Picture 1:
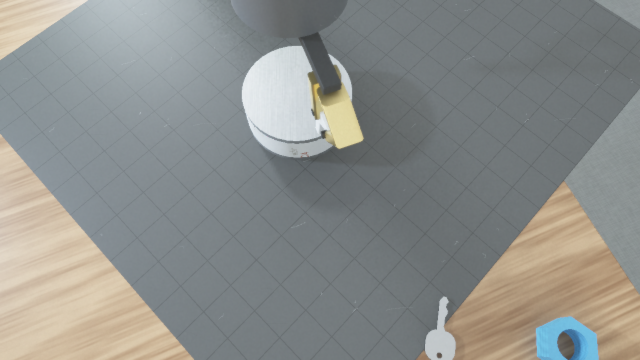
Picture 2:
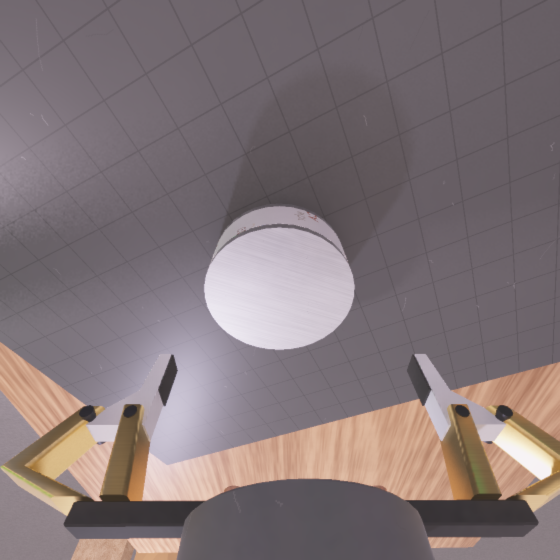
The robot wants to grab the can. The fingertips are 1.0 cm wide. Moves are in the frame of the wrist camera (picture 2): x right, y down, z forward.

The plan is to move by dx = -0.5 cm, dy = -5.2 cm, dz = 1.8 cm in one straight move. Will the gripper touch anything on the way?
No

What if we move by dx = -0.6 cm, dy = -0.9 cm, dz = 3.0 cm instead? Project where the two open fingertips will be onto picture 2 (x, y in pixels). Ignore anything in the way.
(183, 331) and (374, 331)

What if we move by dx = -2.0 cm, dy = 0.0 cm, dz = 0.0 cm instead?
(129, 362) and (363, 362)

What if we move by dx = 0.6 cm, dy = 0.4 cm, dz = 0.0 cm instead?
(190, 372) and (423, 372)

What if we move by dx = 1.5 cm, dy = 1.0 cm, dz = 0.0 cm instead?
(210, 385) and (443, 385)

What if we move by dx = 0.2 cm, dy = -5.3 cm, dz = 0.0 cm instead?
(179, 241) and (413, 242)

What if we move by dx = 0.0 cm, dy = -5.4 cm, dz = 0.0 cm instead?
(175, 240) and (409, 241)

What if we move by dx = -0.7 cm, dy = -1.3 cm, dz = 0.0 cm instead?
(161, 333) and (394, 334)

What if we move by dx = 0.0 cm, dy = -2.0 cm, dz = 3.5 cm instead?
(197, 309) and (382, 309)
